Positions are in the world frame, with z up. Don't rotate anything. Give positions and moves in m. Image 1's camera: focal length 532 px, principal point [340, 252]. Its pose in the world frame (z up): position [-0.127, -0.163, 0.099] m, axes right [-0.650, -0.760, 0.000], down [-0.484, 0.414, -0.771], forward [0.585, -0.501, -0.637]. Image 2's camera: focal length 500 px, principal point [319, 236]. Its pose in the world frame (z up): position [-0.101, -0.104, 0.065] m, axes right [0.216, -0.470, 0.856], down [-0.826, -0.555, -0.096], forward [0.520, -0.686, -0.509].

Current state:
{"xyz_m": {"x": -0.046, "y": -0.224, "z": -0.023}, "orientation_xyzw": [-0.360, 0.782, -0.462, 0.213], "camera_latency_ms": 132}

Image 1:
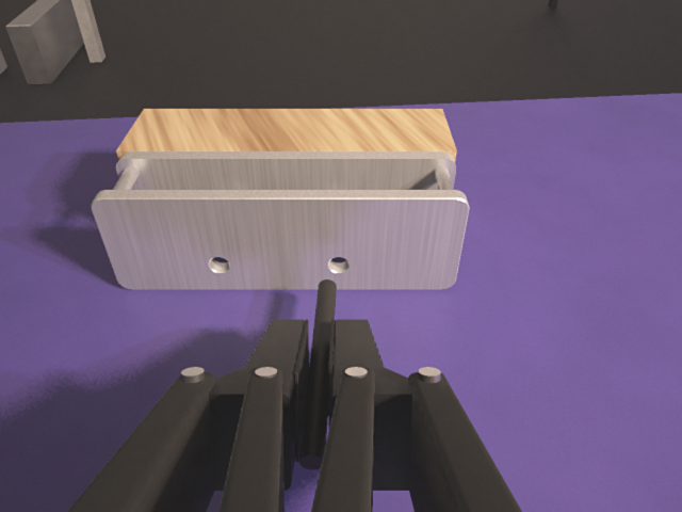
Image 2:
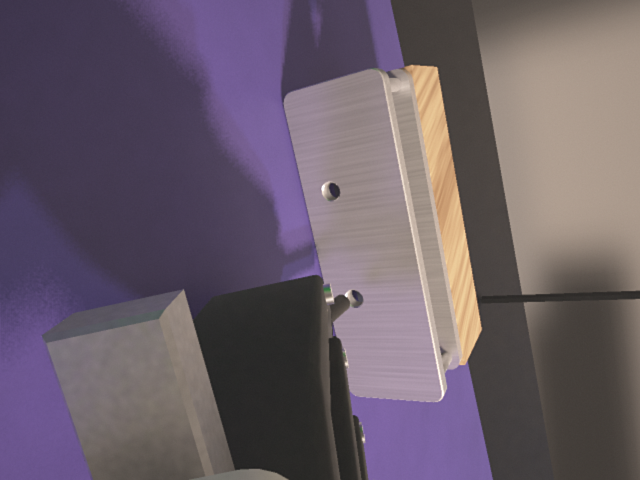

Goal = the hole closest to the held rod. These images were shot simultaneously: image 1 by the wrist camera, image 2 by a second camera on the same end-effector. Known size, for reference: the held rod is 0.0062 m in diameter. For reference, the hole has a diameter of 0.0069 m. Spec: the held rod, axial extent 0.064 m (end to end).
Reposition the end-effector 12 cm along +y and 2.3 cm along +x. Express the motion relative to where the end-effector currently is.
{"x": 0.023, "y": 0.120, "z": 0.000}
